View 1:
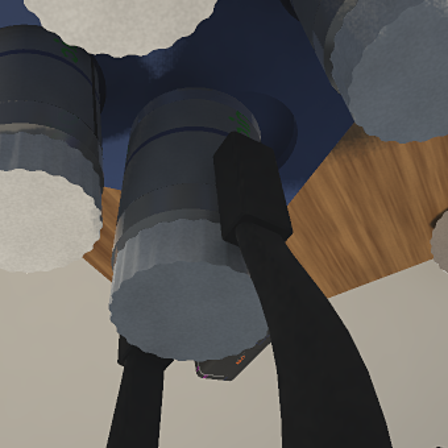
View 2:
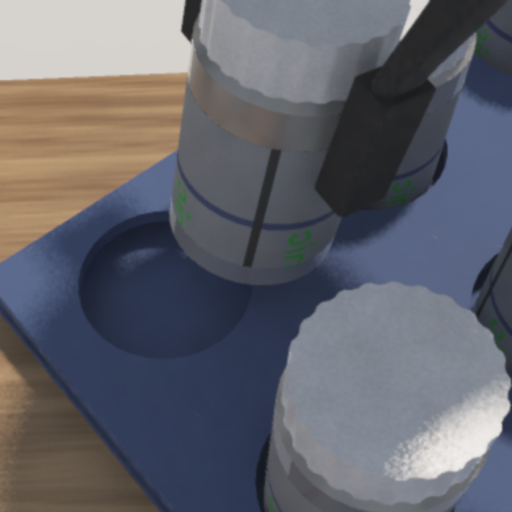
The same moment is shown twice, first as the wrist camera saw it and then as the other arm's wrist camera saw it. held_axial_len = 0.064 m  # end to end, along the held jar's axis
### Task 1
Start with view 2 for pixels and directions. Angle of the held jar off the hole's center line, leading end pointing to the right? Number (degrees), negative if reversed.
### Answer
-8
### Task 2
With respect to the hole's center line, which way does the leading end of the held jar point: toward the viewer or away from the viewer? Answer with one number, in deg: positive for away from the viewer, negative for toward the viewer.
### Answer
-6
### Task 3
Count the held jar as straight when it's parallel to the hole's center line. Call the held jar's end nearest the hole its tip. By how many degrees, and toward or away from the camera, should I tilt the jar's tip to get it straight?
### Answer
6 degrees, away from the camera.
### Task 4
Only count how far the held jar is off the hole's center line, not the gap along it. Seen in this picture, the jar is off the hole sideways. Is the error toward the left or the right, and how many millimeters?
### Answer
Toward the right, 21 mm
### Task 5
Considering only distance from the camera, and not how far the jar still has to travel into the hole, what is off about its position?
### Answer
It is too far from the camera
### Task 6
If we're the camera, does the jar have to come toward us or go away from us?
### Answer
toward us
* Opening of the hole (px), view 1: [233, 145]
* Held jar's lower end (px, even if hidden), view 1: [194, 140]
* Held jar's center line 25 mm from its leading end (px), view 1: [193, 197]
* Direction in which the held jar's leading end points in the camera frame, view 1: [0.06, -0.71, 0.70]
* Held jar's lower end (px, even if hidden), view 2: [250, 225]
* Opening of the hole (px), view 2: [165, 281]
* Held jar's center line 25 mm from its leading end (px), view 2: [269, 145]
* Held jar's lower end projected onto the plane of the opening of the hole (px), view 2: [248, 258]
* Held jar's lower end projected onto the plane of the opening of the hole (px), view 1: [188, 111]
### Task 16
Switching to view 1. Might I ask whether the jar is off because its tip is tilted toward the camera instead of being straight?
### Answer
No
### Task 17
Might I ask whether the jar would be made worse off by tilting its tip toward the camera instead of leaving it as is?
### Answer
No
